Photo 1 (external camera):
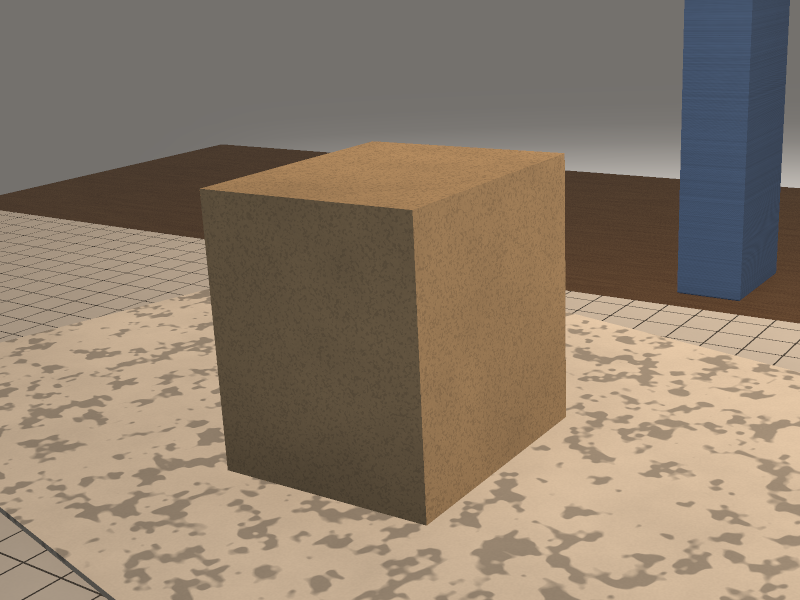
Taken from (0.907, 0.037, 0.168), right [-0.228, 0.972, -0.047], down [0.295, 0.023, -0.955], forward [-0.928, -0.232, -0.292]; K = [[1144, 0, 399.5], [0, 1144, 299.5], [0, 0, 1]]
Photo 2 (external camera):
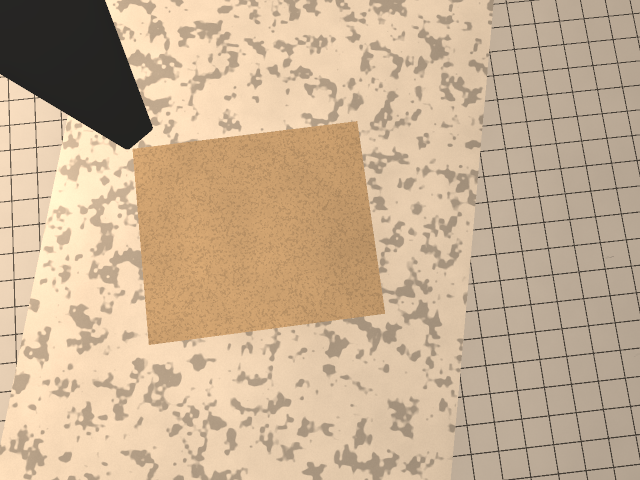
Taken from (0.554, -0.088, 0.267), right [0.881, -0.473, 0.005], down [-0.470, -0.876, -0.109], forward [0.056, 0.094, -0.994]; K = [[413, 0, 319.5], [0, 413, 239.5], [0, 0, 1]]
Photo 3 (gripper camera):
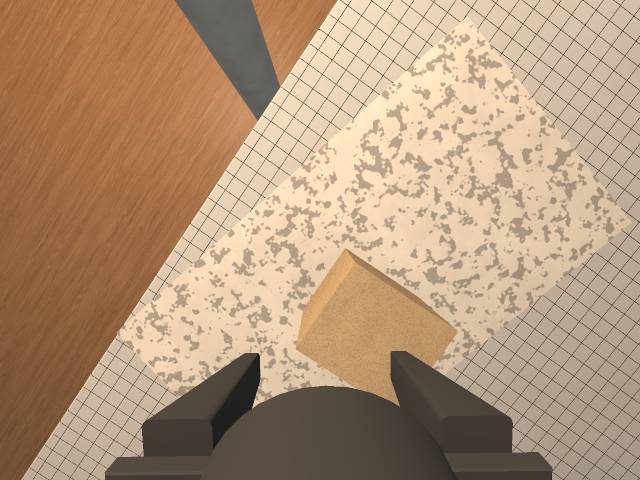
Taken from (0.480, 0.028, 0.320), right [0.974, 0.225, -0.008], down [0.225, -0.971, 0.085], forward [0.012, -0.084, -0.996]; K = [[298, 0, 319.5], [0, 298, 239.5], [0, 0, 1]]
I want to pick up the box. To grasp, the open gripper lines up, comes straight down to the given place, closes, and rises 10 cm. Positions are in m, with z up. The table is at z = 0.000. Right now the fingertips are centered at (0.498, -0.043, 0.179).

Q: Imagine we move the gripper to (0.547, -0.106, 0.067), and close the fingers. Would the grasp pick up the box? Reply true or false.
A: false

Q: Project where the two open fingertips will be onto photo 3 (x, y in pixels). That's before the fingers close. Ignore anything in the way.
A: (325, 380) and (398, 379)

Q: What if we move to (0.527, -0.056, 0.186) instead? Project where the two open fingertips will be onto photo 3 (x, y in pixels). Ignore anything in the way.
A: (310, 412) and (445, 410)

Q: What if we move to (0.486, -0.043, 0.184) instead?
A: (233, 366) and (368, 364)
